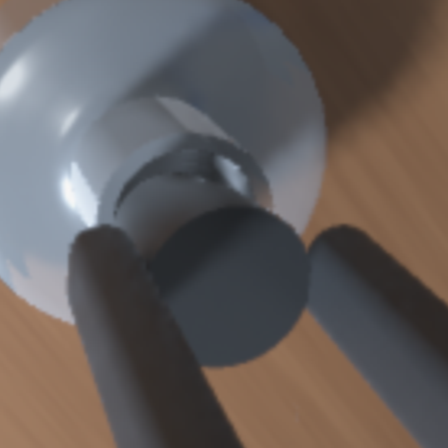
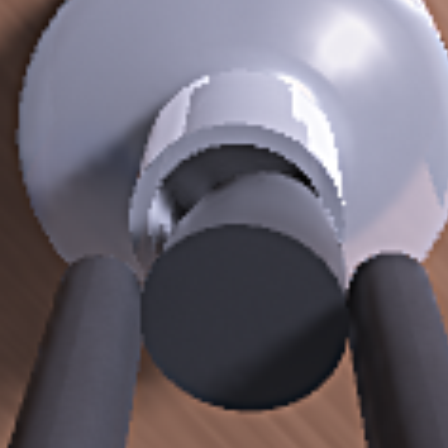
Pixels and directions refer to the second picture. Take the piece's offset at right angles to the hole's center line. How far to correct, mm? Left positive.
3.6 mm
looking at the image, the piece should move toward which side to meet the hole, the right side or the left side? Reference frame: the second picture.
the left side
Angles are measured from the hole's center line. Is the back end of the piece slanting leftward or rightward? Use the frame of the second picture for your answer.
It slants leftward.
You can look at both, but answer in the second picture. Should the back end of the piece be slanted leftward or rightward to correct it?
It should be slanted rightward.
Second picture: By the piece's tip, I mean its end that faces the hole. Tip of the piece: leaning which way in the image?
Right
